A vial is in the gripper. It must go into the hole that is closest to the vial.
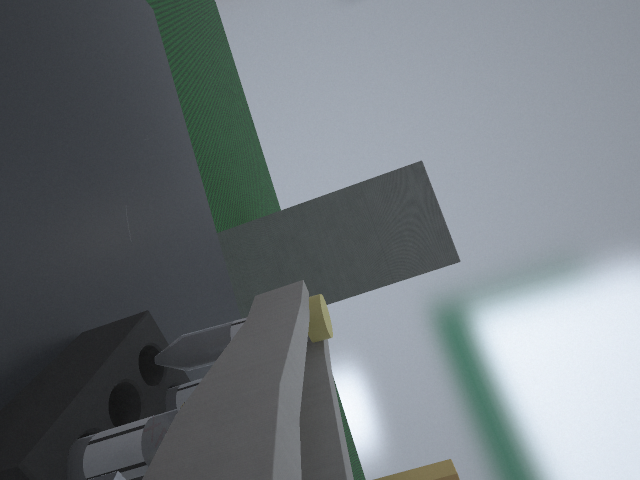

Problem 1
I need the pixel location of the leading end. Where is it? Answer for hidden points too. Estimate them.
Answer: (157, 360)
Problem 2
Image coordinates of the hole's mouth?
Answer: (153, 364)
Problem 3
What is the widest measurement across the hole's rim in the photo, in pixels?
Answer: 41
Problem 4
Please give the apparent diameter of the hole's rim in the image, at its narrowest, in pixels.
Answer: 25
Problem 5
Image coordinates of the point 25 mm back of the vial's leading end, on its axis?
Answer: (208, 346)
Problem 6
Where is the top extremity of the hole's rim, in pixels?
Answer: (149, 344)
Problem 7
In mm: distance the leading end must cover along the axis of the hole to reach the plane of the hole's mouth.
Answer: 1.1 mm
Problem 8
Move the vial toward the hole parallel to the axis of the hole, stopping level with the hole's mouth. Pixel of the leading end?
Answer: (154, 360)
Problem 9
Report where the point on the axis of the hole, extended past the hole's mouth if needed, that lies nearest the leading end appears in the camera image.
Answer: (155, 363)
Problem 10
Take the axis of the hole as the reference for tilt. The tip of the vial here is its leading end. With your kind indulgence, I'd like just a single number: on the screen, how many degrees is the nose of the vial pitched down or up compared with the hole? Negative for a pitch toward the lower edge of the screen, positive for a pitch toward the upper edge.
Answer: +3°
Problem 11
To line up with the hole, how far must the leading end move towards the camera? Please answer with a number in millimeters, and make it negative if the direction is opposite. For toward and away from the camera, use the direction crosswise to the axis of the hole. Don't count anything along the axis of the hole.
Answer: 1.5
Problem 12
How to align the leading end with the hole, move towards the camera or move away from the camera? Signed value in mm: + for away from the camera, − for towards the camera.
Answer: -1.5
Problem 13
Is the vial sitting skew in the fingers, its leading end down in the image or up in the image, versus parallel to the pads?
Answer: Up
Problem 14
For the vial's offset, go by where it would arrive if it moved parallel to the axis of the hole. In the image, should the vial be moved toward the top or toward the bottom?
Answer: Bottom
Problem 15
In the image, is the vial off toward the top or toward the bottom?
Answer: Top
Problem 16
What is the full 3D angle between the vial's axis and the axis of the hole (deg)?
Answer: 3
